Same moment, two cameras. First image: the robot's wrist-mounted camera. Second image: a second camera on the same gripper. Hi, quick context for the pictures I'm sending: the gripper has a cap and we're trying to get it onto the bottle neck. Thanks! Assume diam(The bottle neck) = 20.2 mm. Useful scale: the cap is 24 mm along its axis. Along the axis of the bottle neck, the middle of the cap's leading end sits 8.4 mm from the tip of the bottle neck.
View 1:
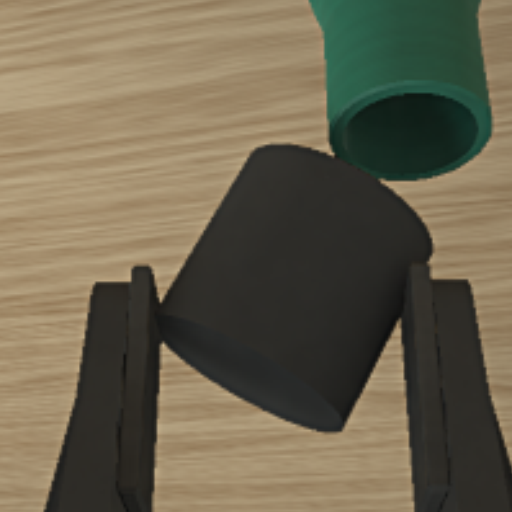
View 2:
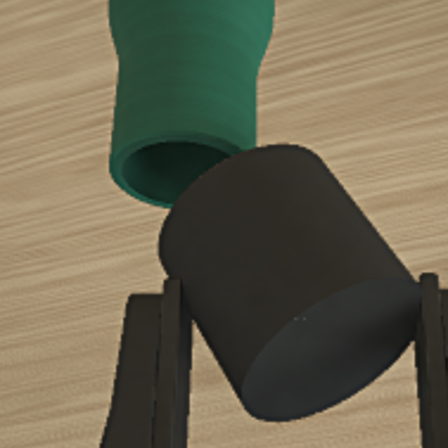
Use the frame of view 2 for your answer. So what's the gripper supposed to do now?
Swing the cap's back end 27 deg left and 13 deg away from the camera, pivoting on its leading end. Shift the cap 8.5 mm left and 3.7 mm away from the camera. Then slide it straight on.

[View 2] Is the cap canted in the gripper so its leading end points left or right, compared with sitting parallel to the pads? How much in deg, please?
Left, 29 deg
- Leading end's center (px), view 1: (339, 206)
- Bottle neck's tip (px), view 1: (410, 136)
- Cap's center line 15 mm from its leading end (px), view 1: (281, 311)
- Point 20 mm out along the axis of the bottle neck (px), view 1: (423, 278)
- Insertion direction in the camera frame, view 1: [0.00, -0.83, 0.56]
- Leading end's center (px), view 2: (245, 217)
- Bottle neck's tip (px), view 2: (182, 175)
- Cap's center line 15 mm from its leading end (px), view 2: (300, 299)
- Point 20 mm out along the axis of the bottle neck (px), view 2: (175, 308)
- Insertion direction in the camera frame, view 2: [0.00, -0.87, 0.49]
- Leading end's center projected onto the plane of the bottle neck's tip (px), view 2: (246, 162)
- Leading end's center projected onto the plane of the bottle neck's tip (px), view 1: (336, 150)

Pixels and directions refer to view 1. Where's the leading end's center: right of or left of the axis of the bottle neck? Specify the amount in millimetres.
Left, 9.2 mm
